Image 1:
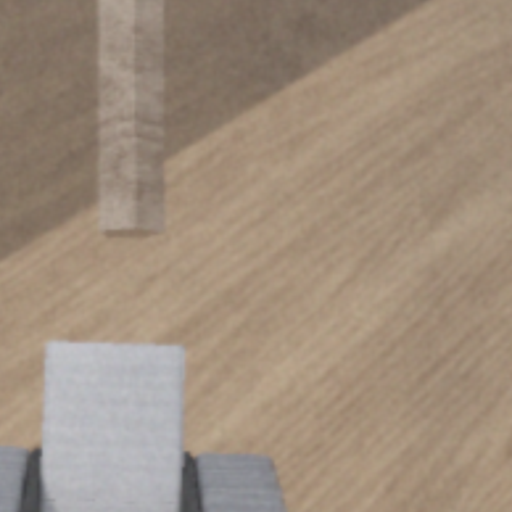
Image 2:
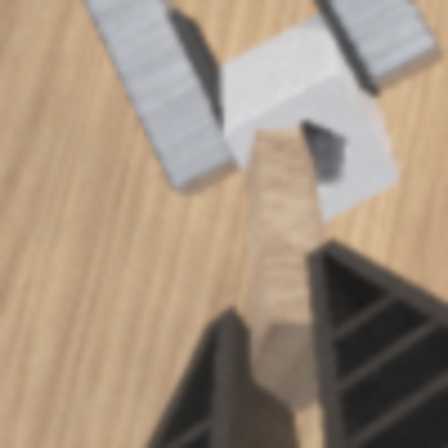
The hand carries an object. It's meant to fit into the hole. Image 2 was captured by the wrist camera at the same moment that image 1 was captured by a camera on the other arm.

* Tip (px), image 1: x=130, y=233
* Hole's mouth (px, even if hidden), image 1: x=114, y=356
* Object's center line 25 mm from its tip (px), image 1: x=129, y=31
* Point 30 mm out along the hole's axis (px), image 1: x=121, y=124
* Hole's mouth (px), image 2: x=312, y=157
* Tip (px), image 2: x=279, y=157
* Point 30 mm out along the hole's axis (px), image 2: x=332, y=266
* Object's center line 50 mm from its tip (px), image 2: x=295, y=317
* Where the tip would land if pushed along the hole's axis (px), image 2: x=273, y=114
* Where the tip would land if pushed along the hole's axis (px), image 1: x=127, y=345
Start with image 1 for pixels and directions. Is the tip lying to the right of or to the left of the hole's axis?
Right
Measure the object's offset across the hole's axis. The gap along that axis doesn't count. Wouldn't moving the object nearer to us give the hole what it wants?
No
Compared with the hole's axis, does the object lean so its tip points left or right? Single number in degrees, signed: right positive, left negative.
2
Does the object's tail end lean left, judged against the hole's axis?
Yes
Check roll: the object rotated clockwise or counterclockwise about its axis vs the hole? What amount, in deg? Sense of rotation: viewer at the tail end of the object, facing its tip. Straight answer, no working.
Counterclockwise, 26 degrees
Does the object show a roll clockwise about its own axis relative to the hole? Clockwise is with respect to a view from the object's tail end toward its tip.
No
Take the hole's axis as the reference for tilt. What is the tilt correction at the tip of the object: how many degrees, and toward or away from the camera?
6° toward the camera
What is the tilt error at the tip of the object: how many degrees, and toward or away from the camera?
6° away from the camera
